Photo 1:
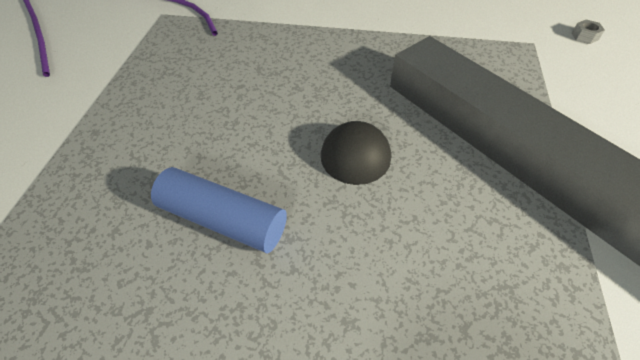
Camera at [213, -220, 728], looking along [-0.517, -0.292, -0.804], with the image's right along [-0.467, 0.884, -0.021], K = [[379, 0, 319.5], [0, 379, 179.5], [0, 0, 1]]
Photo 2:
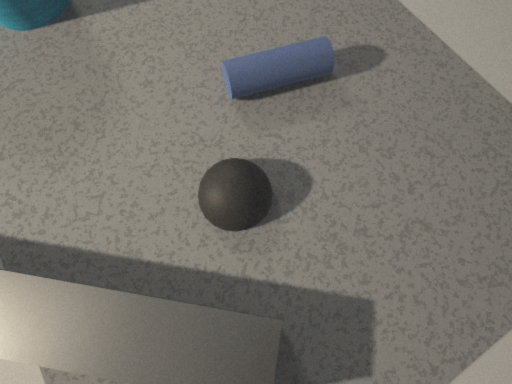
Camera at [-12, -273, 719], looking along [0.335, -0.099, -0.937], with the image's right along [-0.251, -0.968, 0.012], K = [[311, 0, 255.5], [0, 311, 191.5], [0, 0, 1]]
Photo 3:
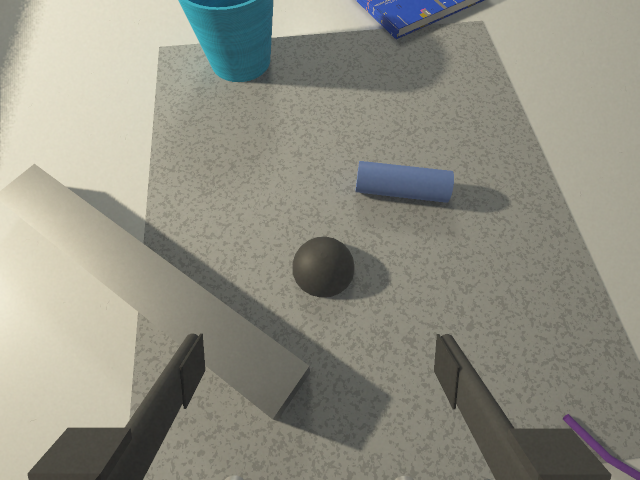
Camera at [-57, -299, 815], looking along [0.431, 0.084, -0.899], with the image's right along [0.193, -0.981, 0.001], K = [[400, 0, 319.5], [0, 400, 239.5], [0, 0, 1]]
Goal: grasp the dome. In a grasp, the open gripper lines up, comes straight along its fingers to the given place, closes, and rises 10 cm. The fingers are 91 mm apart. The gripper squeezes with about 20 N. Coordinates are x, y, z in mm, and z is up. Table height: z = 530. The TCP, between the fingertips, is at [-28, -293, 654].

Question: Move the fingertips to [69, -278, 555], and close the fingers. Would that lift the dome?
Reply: No

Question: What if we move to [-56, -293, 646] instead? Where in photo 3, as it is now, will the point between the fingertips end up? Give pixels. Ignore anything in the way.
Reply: [305, 429]

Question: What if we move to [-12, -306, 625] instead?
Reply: [352, 334]

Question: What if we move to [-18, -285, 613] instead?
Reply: [307, 344]
